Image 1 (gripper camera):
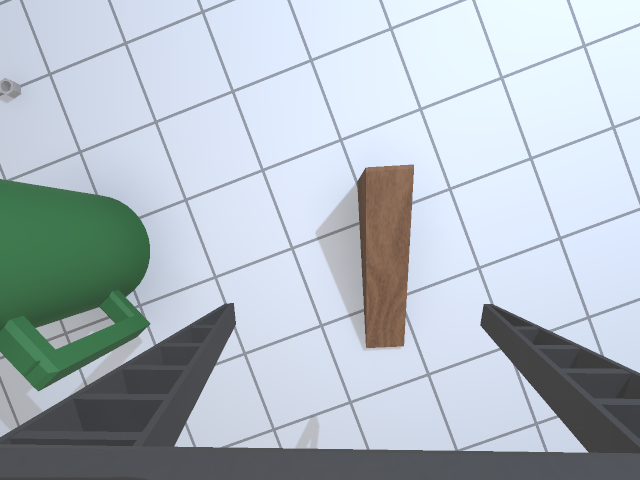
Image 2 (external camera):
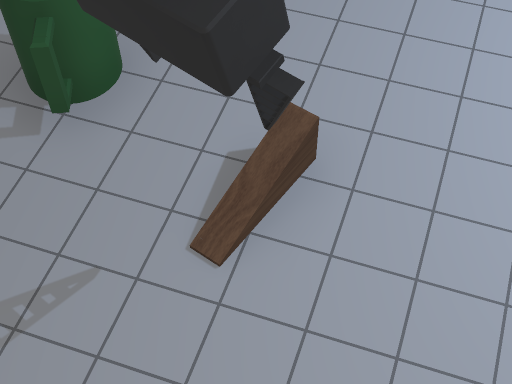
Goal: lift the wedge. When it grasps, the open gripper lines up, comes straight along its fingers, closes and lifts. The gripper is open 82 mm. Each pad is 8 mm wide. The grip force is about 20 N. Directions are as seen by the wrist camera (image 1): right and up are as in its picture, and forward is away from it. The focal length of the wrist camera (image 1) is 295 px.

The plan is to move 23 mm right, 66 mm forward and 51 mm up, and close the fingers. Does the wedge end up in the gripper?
Yes.

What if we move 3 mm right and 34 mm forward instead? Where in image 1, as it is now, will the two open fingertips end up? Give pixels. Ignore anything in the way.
[263, 294] and [447, 295]

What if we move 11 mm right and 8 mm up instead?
[268, 290] and [515, 291]

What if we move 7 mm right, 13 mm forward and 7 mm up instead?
[264, 286] and [482, 286]

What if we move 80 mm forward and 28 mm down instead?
[273, 326] and [408, 326]
